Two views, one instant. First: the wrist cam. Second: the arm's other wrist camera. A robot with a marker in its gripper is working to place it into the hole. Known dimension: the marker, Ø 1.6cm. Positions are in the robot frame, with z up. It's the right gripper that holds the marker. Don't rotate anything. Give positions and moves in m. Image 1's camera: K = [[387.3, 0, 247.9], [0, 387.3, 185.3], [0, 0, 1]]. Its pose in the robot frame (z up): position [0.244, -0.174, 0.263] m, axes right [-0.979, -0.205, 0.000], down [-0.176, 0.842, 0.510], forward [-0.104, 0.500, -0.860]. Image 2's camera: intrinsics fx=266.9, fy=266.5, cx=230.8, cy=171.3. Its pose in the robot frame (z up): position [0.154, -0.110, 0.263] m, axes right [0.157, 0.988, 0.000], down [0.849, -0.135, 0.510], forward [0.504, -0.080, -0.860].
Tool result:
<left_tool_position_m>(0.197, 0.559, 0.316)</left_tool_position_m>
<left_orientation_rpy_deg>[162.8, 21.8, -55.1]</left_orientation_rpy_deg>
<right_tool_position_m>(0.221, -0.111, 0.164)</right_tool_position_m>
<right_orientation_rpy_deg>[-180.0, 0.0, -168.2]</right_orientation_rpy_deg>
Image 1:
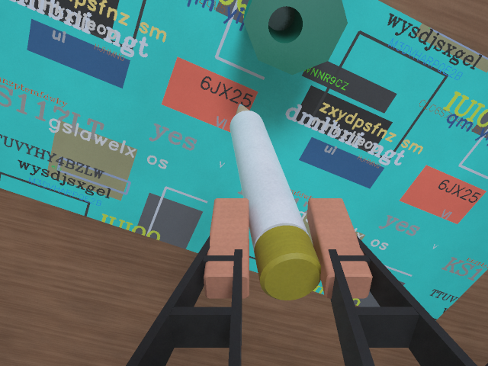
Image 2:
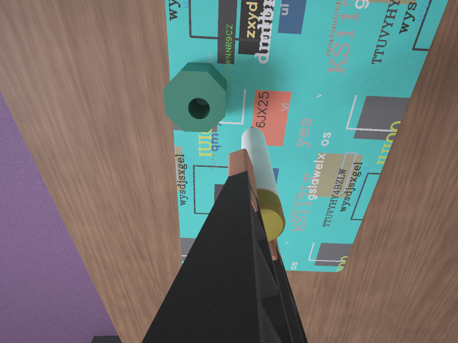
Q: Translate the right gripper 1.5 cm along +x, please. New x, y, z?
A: (0.236, -0.111, 0.164)

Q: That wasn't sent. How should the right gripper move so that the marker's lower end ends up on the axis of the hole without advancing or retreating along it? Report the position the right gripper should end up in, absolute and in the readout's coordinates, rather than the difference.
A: (0.205, -0.153, 0.164)
